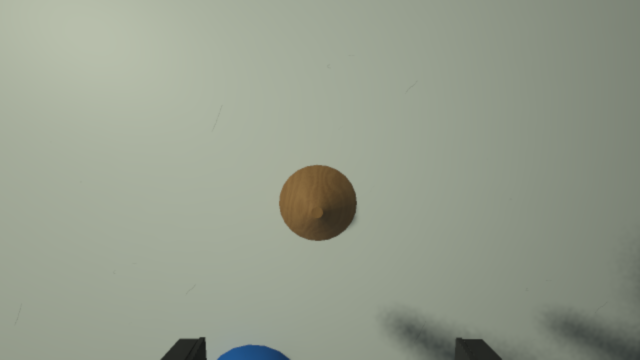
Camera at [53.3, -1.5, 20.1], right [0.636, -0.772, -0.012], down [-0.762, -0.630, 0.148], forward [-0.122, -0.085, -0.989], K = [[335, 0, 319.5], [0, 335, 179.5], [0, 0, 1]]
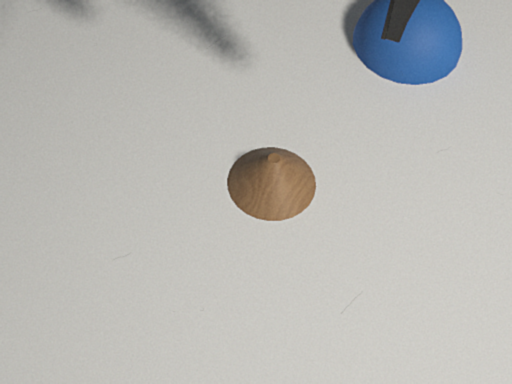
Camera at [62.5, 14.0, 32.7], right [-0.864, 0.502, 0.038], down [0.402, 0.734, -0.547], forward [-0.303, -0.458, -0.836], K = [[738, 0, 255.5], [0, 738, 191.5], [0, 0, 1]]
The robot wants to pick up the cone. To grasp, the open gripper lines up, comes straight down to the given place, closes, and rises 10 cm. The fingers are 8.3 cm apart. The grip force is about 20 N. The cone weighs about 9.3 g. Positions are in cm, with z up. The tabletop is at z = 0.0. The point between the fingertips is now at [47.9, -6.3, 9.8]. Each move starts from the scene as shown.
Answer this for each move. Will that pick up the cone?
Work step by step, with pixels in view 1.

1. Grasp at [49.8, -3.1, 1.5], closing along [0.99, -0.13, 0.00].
Open fingertips: [253, 245] and [360, 148]
Their height above the table: 1.5 cm
Way in: clear.
The fingers overlap it by 0.6 cm from their tips.
They meet a corner or a slope.
That's too steep for friction to hold.
Answer: No.

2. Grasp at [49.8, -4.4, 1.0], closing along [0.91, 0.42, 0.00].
Open fingertips: [306, 273] and [342, 139]
Their height above the table: 1.0 cm
Way in: clear.
The fingers overlap it by 1.3 cm from their tips.
They meet a corner or a slope.
That's too steep for friction to hold.
Answer: No.
